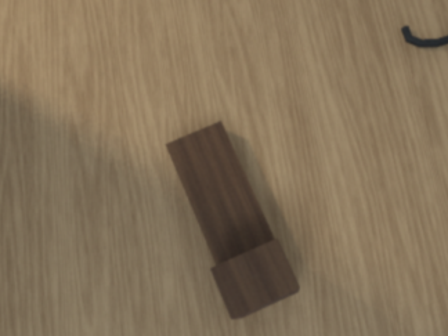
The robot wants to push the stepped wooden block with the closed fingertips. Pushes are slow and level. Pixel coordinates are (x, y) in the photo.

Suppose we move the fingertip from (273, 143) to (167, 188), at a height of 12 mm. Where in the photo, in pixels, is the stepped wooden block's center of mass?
(239, 238)

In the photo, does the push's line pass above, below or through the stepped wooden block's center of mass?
Above it

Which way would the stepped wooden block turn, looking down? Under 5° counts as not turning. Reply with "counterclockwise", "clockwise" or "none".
counterclockwise
